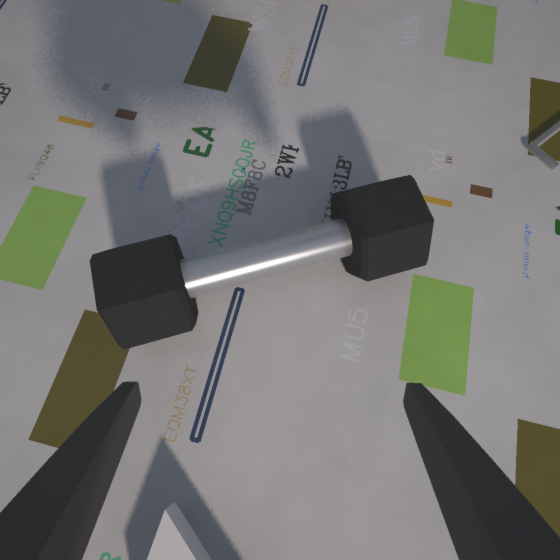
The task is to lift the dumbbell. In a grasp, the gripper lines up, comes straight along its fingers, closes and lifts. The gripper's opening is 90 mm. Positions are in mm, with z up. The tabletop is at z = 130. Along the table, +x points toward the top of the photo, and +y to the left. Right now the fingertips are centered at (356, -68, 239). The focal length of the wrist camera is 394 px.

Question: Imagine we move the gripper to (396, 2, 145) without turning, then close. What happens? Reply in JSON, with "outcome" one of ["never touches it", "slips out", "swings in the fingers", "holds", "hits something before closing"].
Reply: {"outcome": "slips out"}

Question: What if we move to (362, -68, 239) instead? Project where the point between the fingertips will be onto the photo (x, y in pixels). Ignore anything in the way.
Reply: (273, 373)

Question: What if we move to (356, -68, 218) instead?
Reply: (273, 395)
